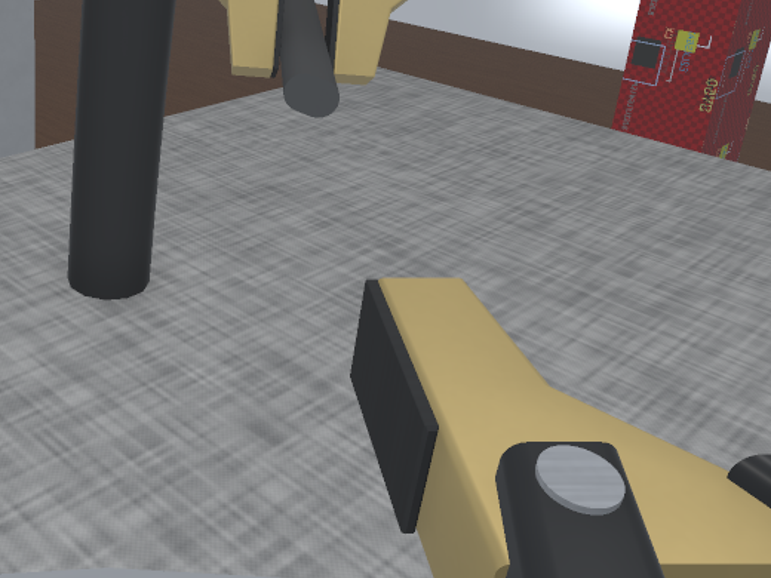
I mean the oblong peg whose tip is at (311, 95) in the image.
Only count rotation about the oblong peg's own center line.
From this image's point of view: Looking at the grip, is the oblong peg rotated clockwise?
yes
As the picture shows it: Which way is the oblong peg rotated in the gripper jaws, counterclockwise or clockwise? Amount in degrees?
18° clockwise
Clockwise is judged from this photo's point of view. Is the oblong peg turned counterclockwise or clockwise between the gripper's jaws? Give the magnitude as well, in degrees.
18° clockwise
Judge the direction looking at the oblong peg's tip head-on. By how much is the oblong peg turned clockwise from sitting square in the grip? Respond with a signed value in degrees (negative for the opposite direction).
18
